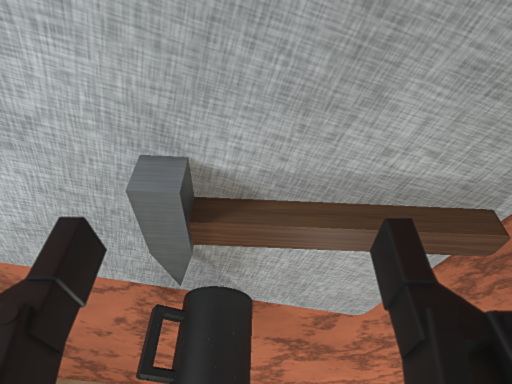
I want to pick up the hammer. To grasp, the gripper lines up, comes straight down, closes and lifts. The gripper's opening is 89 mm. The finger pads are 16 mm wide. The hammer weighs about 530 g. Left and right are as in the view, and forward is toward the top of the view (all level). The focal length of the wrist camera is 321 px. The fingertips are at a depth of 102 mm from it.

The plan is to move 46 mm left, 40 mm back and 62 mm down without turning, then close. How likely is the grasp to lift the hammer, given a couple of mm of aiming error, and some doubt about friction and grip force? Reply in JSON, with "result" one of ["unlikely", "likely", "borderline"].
{"result": "likely"}

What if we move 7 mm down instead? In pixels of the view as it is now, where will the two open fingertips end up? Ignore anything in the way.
[104, 217] and [371, 218]

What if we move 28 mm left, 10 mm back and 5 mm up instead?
[22, 260] and [285, 262]
